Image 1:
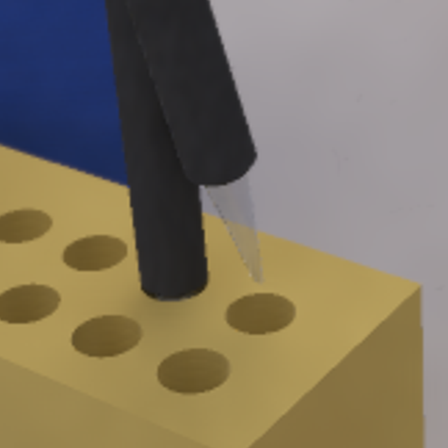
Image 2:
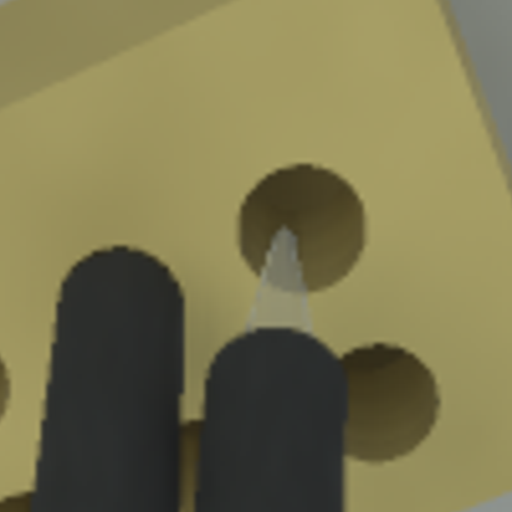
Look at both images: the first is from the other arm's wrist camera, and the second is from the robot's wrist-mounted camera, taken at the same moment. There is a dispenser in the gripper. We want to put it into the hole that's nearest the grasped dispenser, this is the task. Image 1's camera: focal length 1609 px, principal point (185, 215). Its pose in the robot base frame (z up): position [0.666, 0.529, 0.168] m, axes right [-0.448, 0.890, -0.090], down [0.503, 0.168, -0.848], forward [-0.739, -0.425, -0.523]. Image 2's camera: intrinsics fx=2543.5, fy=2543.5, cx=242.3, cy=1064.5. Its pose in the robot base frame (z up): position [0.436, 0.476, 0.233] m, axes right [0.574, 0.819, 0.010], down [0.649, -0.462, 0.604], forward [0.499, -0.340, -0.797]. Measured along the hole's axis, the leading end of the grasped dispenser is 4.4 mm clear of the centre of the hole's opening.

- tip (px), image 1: (259, 280)
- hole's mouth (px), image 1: (260, 313)
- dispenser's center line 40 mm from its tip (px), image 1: (181, 44)
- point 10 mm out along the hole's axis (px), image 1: (255, 255)
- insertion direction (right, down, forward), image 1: [0.09, 0.85, 0.52]
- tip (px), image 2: (284, 236)
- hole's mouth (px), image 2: (302, 230)
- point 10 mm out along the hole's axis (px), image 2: (305, 275)
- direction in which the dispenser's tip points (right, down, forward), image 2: [0.04, -0.74, 0.67]
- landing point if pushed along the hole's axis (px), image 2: (282, 217)
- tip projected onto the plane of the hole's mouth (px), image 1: (261, 306)
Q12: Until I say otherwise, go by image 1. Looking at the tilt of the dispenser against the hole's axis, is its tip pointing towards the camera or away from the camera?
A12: away
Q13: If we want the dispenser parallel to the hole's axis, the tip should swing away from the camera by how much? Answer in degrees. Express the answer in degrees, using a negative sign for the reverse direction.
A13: -2.7
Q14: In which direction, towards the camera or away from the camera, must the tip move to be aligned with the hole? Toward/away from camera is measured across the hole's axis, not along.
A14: towards
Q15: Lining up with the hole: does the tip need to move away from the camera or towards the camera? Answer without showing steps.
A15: towards
